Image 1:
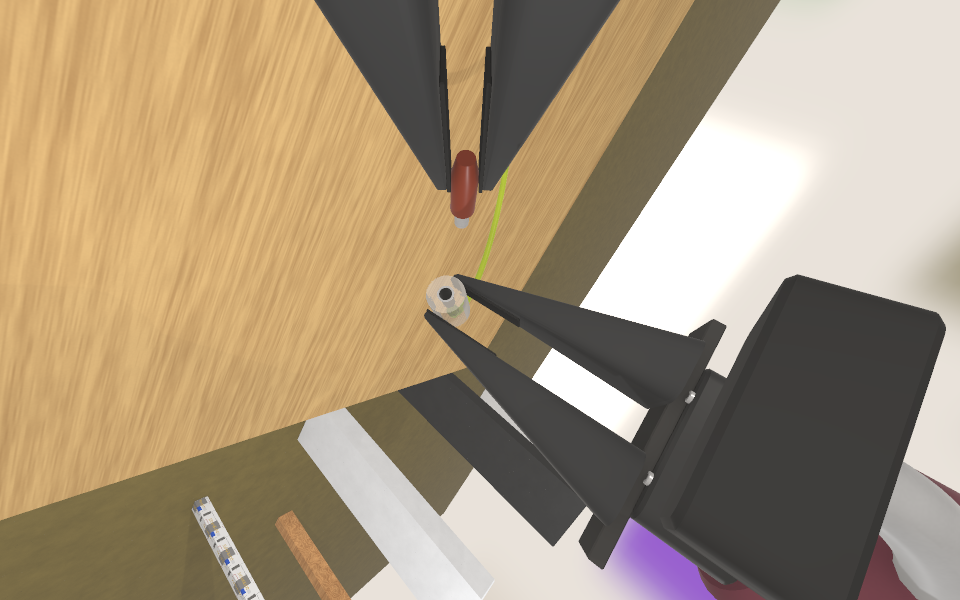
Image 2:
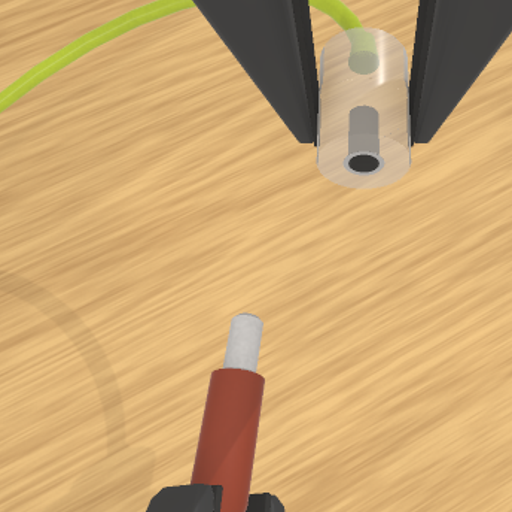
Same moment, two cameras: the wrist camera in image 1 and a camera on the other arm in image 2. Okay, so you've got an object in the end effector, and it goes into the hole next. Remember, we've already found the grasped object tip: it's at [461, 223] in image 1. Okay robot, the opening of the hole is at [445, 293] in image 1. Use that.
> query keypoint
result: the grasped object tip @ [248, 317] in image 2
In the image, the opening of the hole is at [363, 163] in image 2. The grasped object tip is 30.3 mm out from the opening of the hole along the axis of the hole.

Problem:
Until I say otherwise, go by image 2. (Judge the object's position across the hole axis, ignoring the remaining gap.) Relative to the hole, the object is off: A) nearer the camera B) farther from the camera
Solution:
B

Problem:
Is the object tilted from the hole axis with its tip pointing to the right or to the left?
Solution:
right

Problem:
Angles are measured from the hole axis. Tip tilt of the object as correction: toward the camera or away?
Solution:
As correction, the tip should be tilted 8° toward the camera.
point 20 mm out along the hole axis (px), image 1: [438, 276]
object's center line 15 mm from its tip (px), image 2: [234, 401]
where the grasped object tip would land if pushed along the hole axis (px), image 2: [259, 168]
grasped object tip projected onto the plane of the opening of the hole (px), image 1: [468, 258]

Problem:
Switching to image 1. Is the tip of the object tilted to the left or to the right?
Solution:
The tip is tilted to the left.

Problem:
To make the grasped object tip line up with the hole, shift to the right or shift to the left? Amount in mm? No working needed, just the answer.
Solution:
14.8 mm left

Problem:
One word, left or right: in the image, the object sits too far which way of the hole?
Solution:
right
